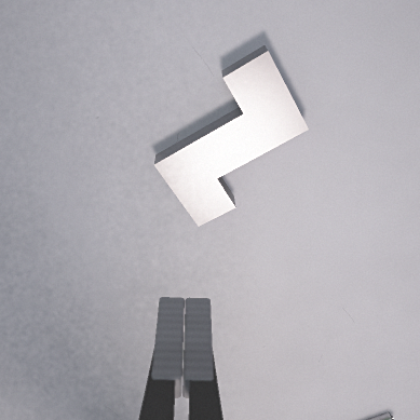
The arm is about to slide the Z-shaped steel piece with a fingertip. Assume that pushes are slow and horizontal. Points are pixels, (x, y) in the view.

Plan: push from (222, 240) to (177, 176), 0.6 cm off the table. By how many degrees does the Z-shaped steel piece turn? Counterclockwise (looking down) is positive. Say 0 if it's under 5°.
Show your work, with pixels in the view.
In the view, it goes mostly up.
The center of mass is at (229, 142).
The push's line passes left of the center of mass.
Pushing up, left of the center of mass, turns it clockwise.
Answer: -28
